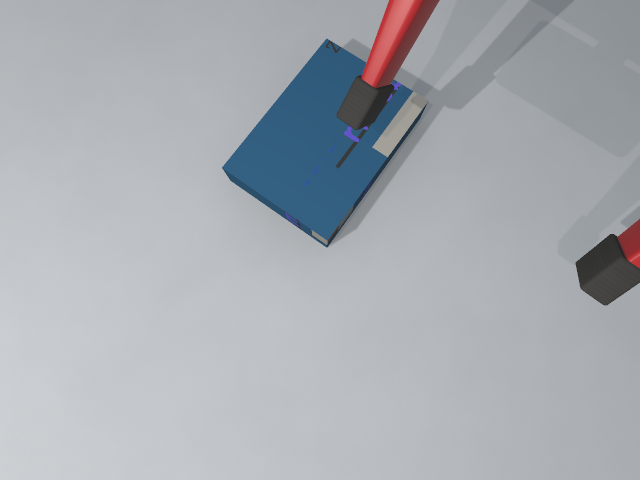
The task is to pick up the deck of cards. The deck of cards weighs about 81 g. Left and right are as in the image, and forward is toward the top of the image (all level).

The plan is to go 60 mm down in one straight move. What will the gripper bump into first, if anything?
The deck of cards
